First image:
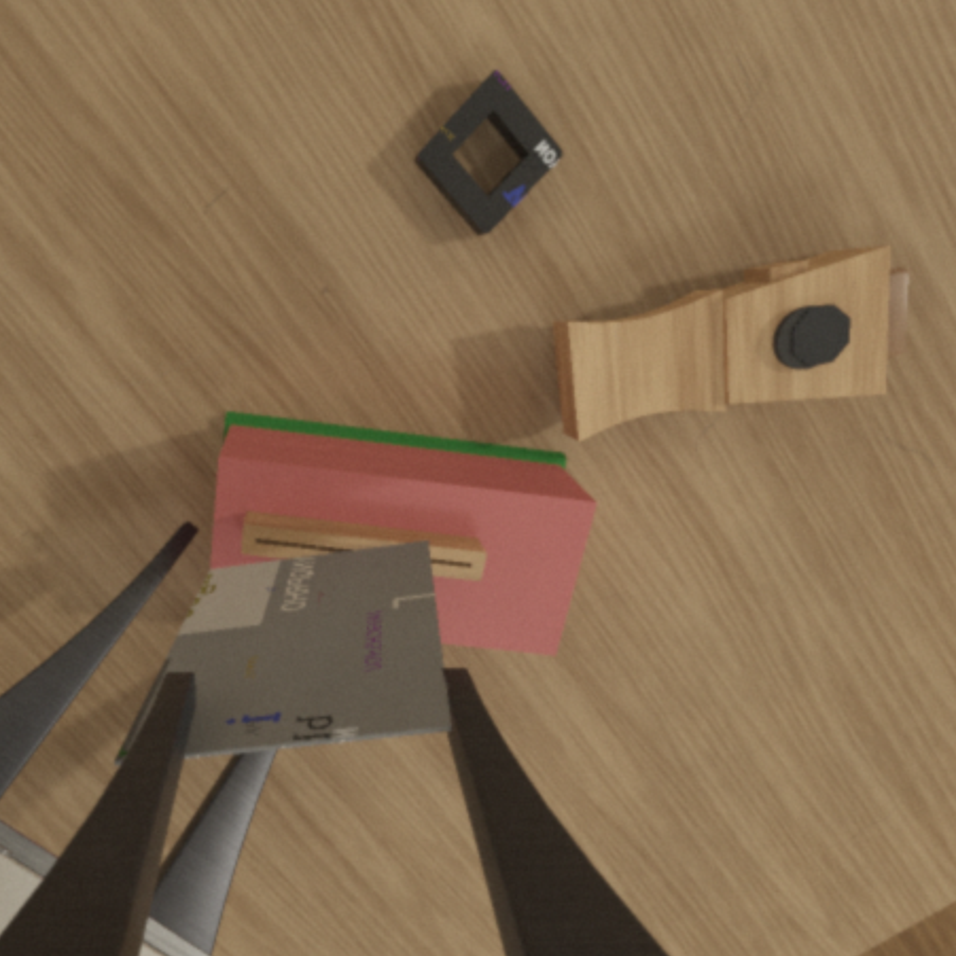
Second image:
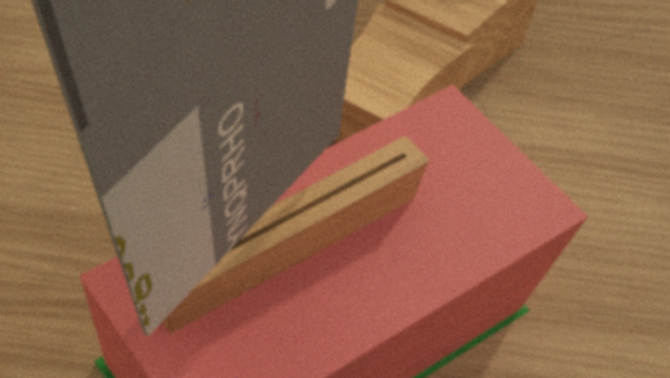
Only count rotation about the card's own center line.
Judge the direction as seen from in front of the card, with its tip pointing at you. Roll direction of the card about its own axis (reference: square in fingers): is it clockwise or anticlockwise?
Clockwise
